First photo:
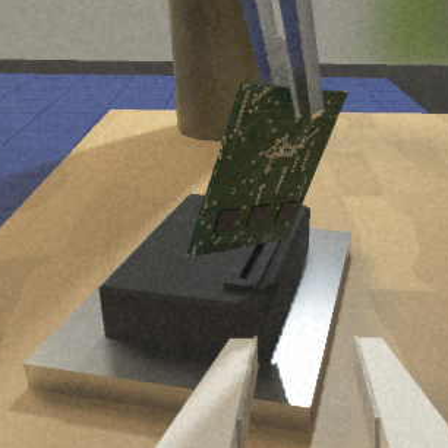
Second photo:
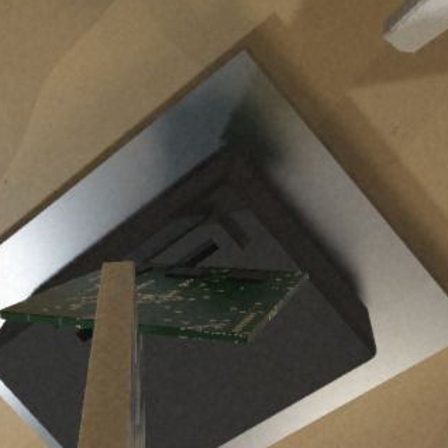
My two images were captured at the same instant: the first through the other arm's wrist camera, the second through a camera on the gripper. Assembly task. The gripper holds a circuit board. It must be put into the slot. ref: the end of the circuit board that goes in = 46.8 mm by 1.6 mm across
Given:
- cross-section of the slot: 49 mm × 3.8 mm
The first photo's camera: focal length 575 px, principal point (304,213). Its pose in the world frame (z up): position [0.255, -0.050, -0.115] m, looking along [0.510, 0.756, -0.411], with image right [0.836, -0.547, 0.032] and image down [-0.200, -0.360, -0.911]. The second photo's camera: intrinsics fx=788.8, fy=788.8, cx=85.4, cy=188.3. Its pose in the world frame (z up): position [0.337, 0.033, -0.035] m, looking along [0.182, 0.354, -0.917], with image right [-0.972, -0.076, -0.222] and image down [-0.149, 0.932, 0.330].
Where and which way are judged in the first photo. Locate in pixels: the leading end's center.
(240,246)
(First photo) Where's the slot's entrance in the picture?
(259,248)
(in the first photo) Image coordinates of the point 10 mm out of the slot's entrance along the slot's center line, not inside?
(259,226)
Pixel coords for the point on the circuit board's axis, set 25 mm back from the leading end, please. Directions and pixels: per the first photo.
(262,189)
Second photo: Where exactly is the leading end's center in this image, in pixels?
(209,269)
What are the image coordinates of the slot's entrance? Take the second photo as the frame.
(144,292)
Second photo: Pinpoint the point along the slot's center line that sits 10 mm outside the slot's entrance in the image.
(138,310)
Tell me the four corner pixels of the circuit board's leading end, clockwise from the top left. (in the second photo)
(122,261), (305,272), (305,278), (122,267)
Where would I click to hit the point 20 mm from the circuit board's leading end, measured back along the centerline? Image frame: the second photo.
(186,283)
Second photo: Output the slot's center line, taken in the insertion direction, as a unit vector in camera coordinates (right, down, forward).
[0.22, -0.33, 0.92]
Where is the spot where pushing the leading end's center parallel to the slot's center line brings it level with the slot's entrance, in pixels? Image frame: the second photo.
(213,248)
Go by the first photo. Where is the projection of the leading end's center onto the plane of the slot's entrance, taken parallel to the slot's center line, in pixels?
(241,276)
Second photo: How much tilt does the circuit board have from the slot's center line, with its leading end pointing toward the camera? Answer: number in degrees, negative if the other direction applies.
-12
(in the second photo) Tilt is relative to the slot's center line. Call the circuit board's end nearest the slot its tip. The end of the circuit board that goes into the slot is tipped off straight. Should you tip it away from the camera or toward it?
toward
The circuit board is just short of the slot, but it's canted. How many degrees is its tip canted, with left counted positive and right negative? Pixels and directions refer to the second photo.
-14°
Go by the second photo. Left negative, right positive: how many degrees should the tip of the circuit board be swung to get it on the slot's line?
-14°
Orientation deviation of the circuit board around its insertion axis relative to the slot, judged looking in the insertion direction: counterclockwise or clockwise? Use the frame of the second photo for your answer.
clockwise
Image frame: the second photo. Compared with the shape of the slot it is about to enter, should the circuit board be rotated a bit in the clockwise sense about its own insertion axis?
No
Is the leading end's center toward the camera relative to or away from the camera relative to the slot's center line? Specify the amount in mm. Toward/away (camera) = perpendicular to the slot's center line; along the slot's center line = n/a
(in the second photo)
18.0 mm toward
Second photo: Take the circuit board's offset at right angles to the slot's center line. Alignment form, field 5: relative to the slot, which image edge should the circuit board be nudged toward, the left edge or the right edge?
Left edge
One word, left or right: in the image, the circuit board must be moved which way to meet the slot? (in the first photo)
right
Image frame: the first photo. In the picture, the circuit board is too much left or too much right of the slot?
Too much left
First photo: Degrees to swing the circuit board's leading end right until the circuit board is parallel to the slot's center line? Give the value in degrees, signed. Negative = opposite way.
+18
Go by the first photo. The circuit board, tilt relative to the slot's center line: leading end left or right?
Left
